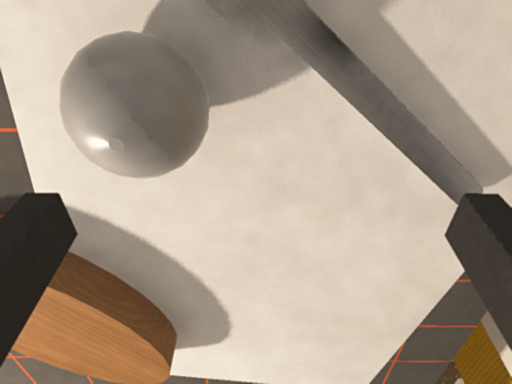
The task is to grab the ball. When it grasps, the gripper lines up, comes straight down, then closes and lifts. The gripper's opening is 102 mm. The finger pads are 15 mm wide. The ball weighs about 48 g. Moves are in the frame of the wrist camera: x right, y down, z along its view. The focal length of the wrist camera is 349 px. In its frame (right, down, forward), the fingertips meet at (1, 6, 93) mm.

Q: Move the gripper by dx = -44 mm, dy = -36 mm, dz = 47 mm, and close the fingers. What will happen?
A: It's held firmly, and lifts cleanly.

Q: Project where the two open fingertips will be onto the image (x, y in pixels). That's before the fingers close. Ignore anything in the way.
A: (23, 118) and (277, 118)

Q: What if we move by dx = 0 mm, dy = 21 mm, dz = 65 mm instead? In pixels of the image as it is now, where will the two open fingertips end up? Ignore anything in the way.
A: (145, 251) and (371, 252)

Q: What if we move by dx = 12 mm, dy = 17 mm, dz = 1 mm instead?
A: (116, 279) and (497, 281)
